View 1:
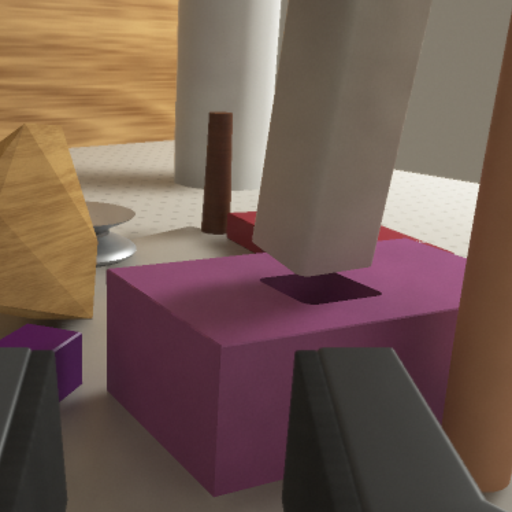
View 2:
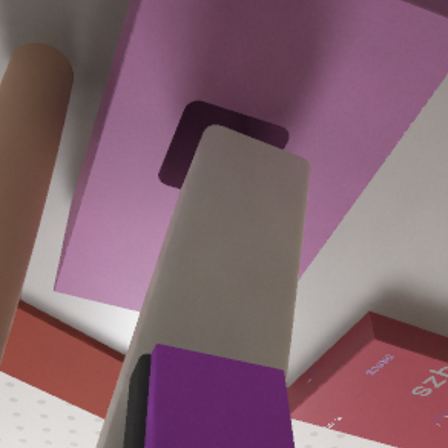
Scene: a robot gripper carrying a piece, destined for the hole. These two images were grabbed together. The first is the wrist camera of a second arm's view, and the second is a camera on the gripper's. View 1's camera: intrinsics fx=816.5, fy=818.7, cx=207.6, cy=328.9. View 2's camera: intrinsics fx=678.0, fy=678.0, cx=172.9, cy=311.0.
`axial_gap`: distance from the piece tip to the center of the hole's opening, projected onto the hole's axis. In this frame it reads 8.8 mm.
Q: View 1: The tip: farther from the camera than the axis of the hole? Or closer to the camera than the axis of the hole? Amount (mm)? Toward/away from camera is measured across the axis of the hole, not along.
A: 3.9 mm farther
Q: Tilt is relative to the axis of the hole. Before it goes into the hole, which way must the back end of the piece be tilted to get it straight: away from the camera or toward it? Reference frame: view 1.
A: The back end must be tilted 8° away from the camera.
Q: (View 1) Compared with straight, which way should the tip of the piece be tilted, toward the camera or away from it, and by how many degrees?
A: Toward the camera, 8°
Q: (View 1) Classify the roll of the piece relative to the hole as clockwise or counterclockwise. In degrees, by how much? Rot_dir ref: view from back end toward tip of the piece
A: 2° counterclockwise
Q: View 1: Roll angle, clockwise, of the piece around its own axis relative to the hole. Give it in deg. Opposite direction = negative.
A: -2
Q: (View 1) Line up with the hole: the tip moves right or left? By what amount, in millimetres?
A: 3.2 mm right
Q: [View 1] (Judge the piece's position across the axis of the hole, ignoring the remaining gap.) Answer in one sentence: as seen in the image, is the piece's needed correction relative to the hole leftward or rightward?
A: Its needed correction is rightward.
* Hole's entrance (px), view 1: (319, 286)
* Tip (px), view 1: (311, 252)
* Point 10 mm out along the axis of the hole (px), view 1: (322, 252)
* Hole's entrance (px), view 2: (221, 157)
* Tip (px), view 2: (241, 185)
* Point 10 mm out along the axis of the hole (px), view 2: (221, 183)
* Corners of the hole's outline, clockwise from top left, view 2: (189, 96), (294, 130), (249, 209), (154, 181)
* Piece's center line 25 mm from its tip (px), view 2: (225, 252)
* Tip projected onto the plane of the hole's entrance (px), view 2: (240, 162)
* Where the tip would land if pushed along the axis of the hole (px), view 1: (308, 281)
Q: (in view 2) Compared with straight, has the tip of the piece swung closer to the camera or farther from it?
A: farther
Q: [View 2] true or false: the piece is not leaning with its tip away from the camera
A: false
